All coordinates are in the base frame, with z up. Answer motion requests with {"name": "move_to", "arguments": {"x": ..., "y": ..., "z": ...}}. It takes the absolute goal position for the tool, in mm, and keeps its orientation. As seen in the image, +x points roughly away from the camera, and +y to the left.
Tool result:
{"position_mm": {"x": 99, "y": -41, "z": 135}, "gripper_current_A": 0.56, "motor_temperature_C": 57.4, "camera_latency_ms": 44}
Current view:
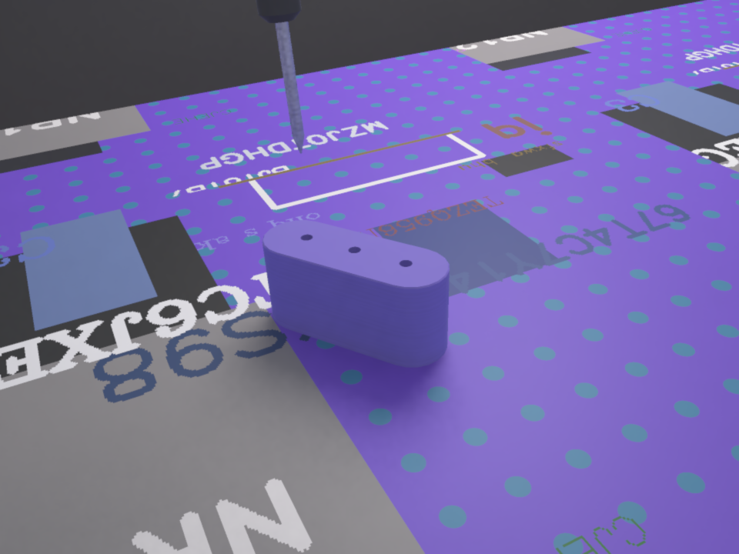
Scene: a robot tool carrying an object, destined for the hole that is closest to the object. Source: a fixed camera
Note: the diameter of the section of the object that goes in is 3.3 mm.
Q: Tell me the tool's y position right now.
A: -41 mm
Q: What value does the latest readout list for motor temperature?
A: 57.4 C
